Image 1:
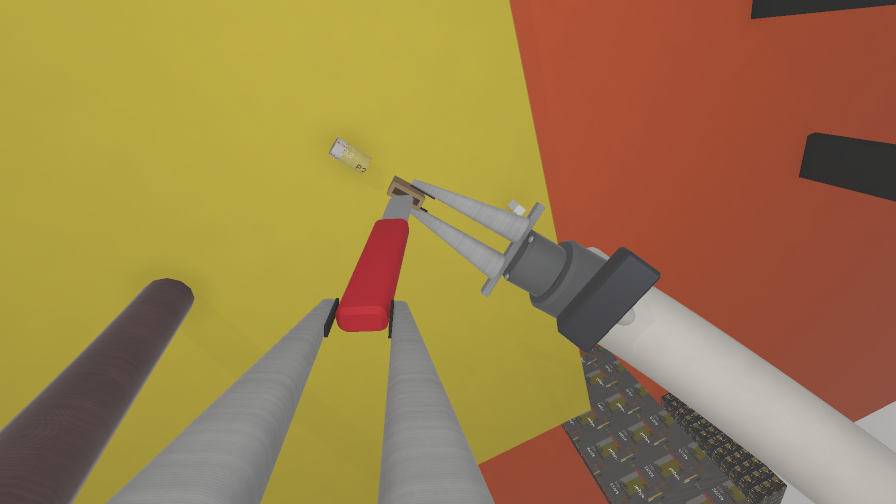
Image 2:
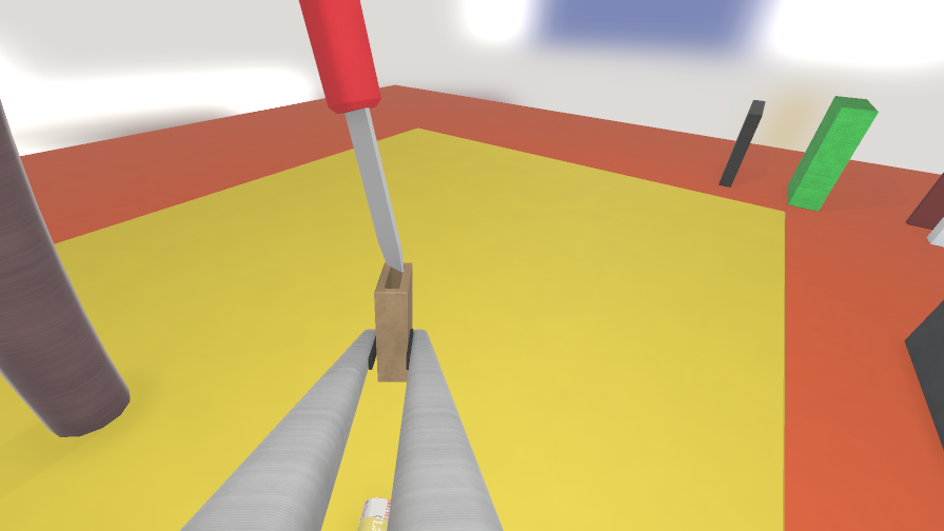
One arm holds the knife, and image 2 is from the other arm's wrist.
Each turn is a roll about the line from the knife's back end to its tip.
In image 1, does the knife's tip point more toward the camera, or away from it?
away

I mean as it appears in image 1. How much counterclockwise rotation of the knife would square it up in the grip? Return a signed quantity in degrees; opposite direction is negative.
-8.8

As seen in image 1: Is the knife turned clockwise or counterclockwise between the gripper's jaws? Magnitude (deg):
counterclockwise, 8.8°

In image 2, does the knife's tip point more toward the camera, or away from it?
away

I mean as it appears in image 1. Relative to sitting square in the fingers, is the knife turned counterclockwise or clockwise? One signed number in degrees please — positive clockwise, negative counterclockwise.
-8.8

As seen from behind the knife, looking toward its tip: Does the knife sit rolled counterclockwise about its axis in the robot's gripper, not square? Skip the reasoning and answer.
yes
